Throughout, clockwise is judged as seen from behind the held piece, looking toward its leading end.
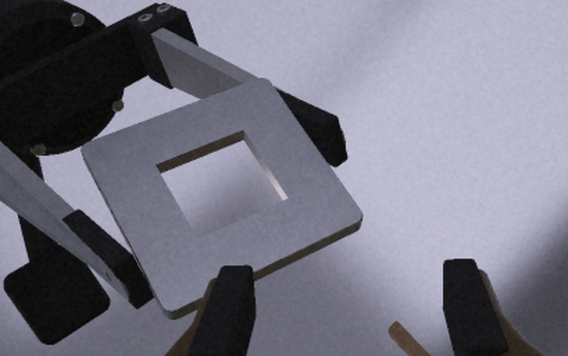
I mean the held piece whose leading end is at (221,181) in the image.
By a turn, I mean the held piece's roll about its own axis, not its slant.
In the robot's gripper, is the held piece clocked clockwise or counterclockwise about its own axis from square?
Counterclockwise
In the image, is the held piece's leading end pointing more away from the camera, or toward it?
Toward
